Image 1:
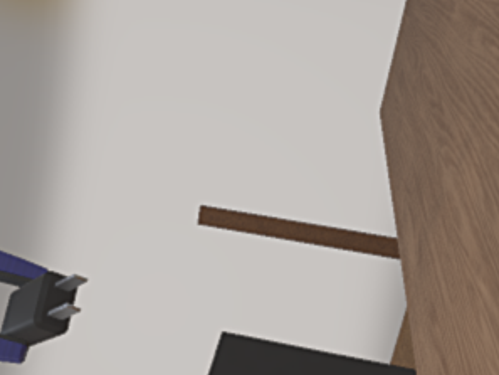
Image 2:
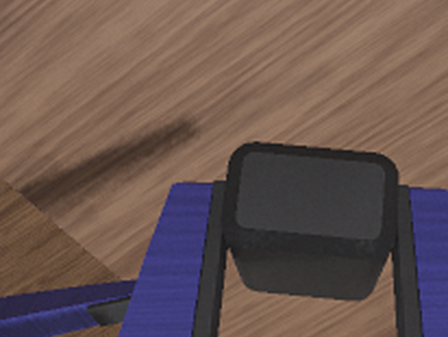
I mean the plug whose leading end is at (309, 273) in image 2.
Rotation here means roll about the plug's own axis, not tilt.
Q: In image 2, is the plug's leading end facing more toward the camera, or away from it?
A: Away
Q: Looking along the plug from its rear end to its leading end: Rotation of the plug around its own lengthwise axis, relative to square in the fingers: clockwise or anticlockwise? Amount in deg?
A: Clockwise, 4°
